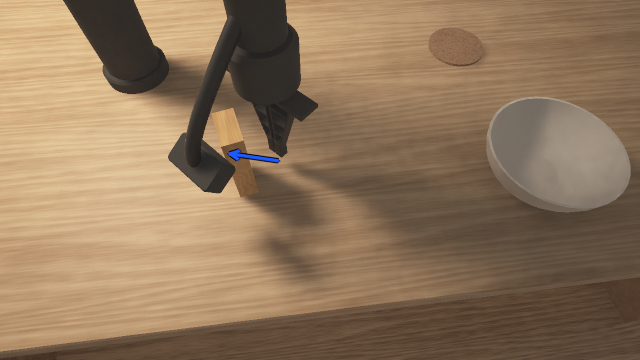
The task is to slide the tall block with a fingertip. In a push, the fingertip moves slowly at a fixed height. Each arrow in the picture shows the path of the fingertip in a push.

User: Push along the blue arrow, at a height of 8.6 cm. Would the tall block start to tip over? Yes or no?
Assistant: Yes

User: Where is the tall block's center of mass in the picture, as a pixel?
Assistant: (237, 156)
